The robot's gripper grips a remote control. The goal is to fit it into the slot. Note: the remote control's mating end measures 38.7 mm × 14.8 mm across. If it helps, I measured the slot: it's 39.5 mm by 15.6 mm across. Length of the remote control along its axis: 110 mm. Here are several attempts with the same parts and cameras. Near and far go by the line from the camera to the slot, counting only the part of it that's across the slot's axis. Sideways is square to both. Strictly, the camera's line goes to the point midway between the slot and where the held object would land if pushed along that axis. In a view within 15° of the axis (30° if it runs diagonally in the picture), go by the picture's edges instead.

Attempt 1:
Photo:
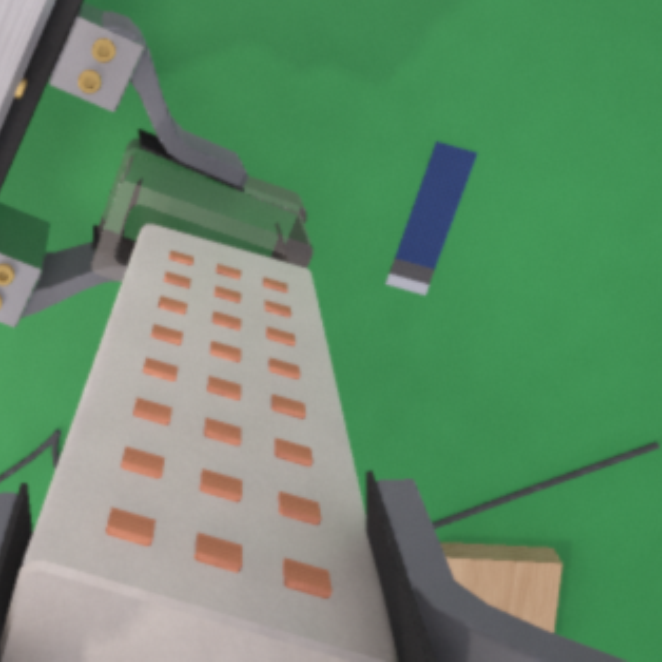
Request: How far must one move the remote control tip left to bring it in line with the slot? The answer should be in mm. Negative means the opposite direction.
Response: +4.0
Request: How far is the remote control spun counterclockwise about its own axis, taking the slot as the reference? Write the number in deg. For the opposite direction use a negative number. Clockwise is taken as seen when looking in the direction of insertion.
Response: +4

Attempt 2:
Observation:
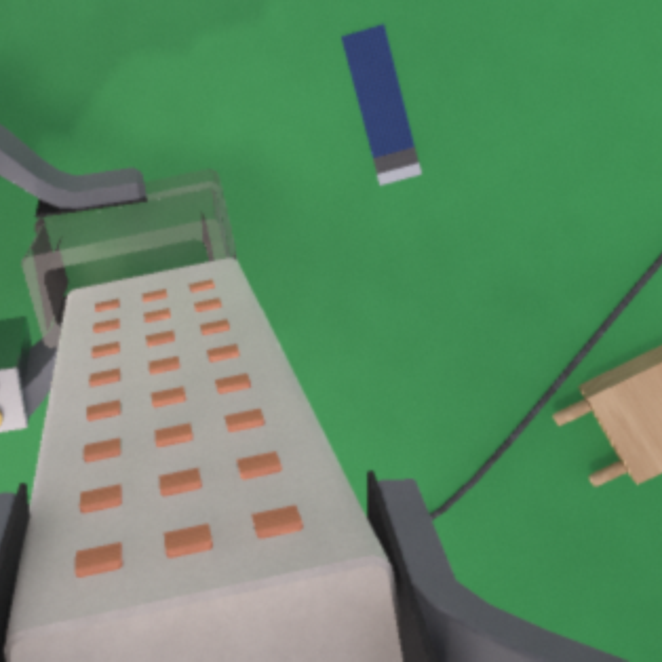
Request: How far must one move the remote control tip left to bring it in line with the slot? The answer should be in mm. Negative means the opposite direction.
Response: +7.1
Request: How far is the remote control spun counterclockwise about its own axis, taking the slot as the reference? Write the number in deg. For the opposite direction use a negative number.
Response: -2

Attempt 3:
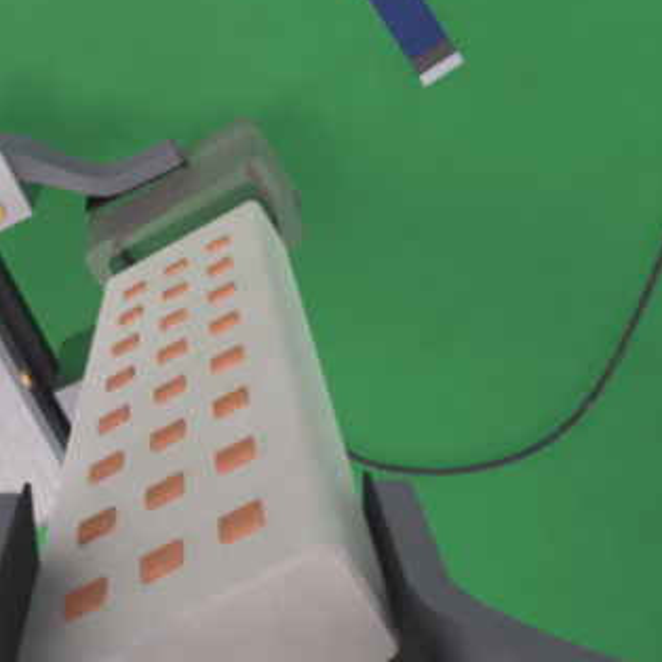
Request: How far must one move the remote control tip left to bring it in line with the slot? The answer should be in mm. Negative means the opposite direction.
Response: +0.2
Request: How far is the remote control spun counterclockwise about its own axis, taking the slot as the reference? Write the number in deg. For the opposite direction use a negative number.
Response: 0

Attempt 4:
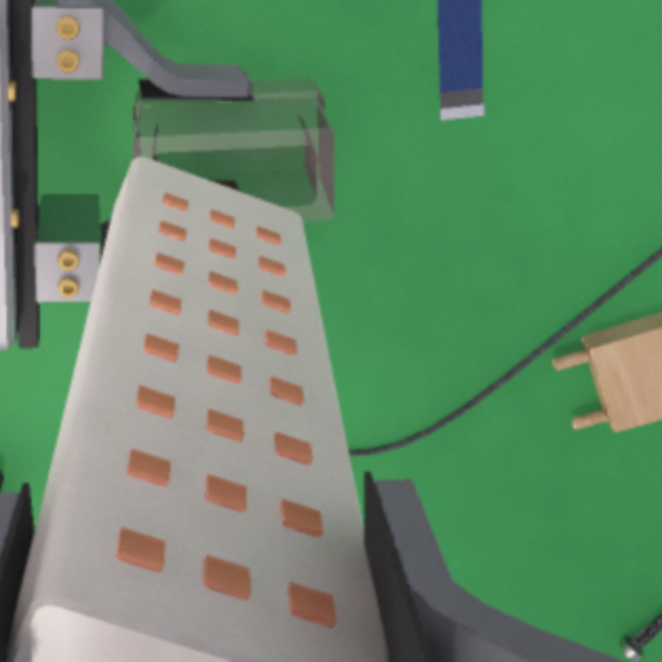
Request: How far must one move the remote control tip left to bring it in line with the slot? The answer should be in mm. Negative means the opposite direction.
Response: -6.7
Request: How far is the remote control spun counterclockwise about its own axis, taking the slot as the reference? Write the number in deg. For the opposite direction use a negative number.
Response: -24

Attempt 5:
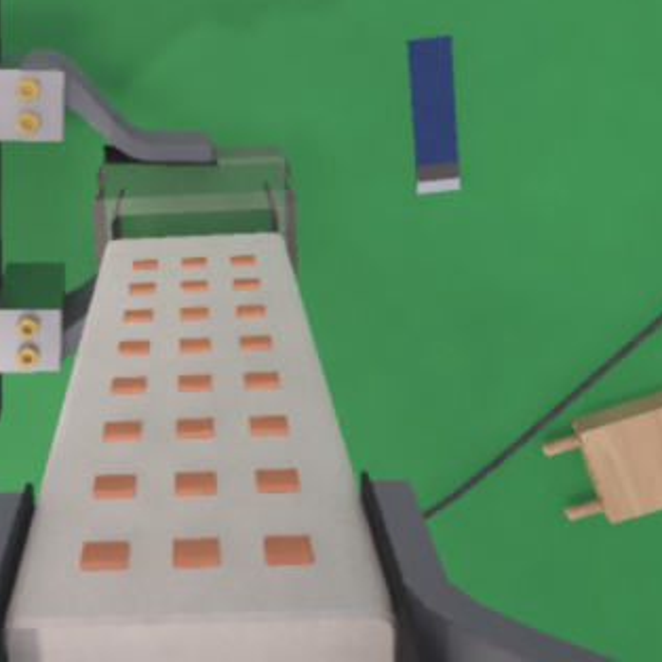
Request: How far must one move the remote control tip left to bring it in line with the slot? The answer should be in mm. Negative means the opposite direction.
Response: 0.0
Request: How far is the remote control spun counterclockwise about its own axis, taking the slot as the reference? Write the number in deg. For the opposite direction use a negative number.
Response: 0

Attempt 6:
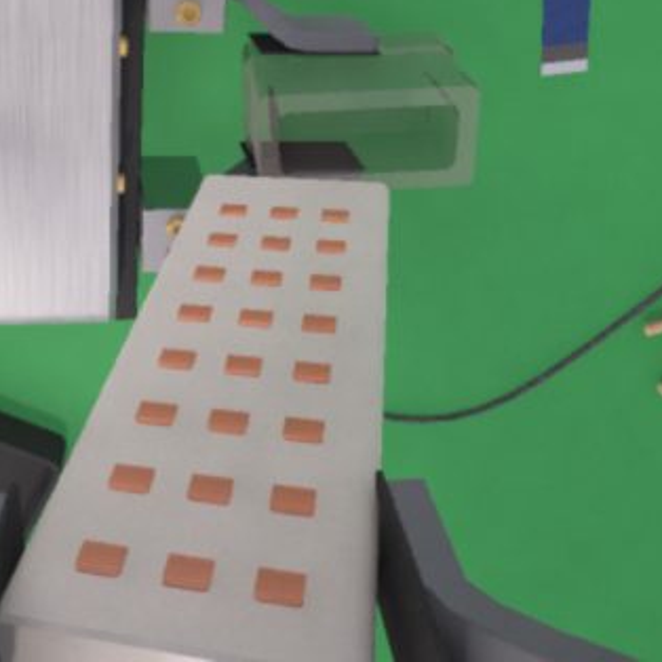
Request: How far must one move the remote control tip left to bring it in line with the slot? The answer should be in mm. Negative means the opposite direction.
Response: -19.8
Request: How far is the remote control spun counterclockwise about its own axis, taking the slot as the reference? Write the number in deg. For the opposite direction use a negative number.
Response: 0

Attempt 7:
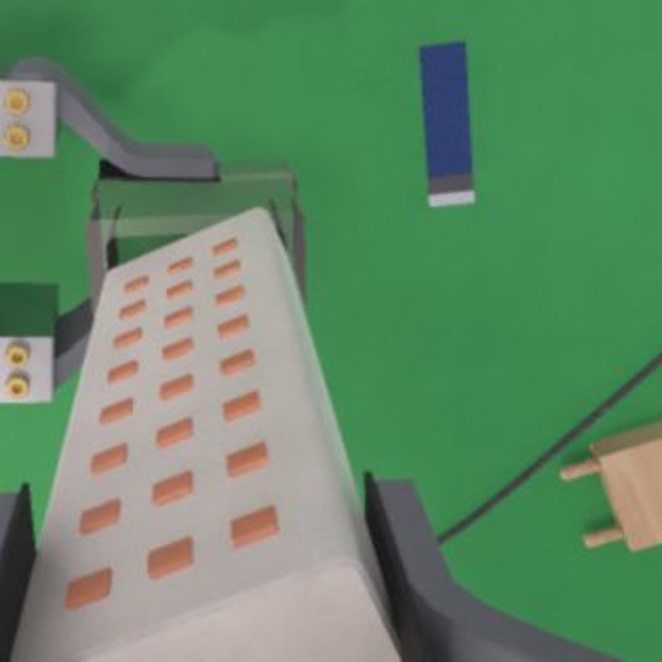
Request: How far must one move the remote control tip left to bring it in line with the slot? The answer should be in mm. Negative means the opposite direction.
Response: -0.1
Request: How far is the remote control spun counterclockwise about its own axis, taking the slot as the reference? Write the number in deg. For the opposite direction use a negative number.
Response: +22

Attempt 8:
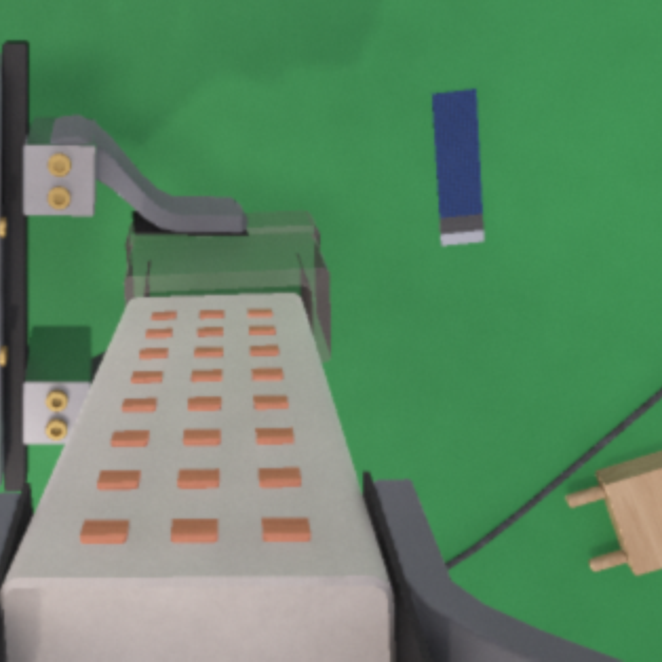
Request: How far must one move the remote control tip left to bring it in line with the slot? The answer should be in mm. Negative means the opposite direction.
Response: -3.1
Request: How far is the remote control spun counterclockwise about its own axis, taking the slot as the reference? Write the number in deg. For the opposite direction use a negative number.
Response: 0
